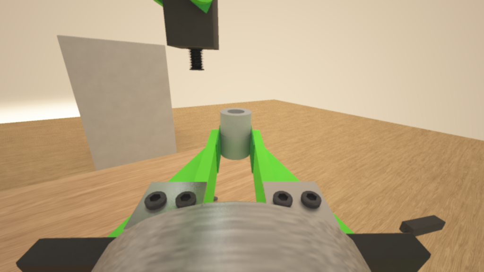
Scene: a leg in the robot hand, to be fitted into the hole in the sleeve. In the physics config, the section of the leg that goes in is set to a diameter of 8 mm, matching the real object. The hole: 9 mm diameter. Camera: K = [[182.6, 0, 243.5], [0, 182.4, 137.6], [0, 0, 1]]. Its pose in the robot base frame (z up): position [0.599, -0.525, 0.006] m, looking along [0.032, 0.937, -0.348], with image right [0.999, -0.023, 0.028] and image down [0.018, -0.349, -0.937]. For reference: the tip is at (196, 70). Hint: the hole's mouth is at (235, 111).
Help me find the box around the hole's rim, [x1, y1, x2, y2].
[227, 109, 244, 113]
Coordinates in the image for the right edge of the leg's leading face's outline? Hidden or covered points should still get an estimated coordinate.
(204, 70)
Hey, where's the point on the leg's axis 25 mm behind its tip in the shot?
(193, 13)
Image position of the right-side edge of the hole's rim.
(244, 111)
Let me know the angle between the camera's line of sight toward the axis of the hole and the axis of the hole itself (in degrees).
76 degrees
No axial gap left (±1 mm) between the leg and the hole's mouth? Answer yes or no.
no
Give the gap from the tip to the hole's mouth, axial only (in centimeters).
1.88 cm
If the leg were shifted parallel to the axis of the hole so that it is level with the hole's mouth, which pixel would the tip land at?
(199, 105)
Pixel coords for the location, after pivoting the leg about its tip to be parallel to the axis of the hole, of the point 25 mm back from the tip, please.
(193, 13)
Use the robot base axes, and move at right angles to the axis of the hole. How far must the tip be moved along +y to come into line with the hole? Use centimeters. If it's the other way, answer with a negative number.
-1.07
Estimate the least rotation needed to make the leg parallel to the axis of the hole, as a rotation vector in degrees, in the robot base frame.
[0, 0, 0]
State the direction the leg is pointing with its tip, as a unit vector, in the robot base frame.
[0.00, 0.03, -1.00]
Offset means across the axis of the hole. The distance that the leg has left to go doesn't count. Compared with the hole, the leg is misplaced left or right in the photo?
Left
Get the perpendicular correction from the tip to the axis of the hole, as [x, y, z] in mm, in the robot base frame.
[20.8, -10.7, -0.4]
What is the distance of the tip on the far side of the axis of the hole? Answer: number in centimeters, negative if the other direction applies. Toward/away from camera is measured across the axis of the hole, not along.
+1.32
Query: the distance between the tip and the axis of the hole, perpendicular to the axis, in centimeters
2.34 cm
